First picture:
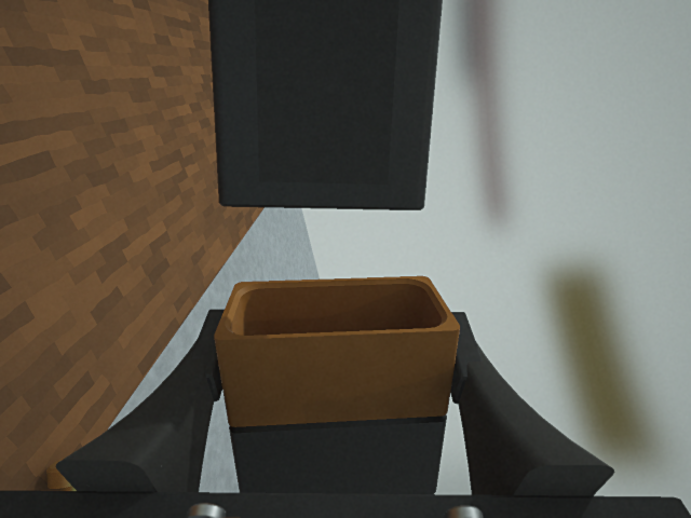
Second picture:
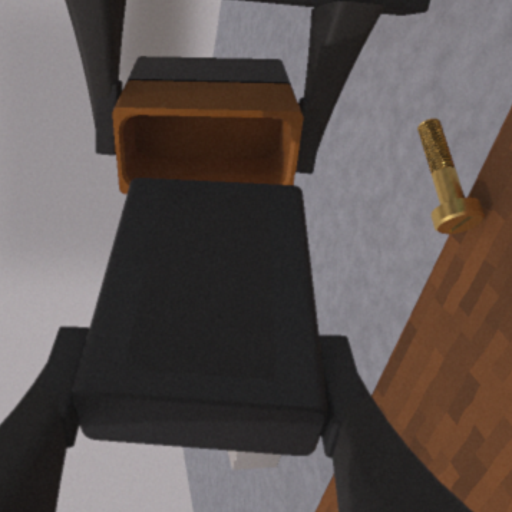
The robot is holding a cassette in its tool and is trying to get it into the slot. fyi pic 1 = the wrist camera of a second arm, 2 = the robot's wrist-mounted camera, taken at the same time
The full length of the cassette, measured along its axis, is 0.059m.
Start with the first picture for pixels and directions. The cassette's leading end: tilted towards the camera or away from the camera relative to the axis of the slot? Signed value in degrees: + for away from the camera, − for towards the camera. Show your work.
If it were straight, the cassette would be seen about 75° from end-on
It's seen about 83° from end-on
Its back end leans 83 - 75 = 8° away from the camera, so its leading end points towards the camera
=> -8
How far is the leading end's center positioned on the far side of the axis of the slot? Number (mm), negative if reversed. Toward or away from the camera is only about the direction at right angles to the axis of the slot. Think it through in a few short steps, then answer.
The first picture: leading end at (322, 204), slot at (336, 303)
The second picture: leading end at (214, 207), slot at (206, 155)
Let g be the gap along the axis, d the offset away from the first picture's camera, and s the offset to the right in the first picture
s ≈ -2.6 mm
In the first picture it looks 21.4 mm out along the axis: 0.87 g + 0.5 d + 0.01 s = 21.4
In the second picture it looks 12.5 mm out along the axis: 0.42 g + 0.91 d - 0.03 s = 12.5
Solving: g = 22.8 mm, d = 3.1 mm
=> 3.1
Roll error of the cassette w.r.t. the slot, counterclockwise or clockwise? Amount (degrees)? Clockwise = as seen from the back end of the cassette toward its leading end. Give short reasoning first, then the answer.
Across its leading end, its midline runs from (228, 202) to (413, 206)
Matched to the slot, that would run from (228, 202) to (413, 206)
So it's rolled about 0°
=> 0°
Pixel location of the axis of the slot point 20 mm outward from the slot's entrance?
(335, 220)
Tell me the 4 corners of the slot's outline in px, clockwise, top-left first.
(243, 285), (421, 279), (448, 324), (225, 333)
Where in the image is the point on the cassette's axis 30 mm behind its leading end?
(325, 50)
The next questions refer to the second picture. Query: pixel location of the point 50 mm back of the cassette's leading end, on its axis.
(200, 382)
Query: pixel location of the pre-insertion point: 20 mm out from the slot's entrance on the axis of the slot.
(205, 189)
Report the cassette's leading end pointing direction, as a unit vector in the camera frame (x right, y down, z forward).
[0.08, -0.71, 0.70]
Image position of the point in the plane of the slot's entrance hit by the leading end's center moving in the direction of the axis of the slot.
(214, 166)
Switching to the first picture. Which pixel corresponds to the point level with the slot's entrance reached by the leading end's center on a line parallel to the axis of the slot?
(324, 296)
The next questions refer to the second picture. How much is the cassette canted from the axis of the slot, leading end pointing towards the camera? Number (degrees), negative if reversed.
8
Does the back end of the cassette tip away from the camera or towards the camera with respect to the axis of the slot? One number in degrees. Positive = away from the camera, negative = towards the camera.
8
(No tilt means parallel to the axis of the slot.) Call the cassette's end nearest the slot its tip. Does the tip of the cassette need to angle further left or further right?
Further left
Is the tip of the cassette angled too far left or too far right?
Too far right
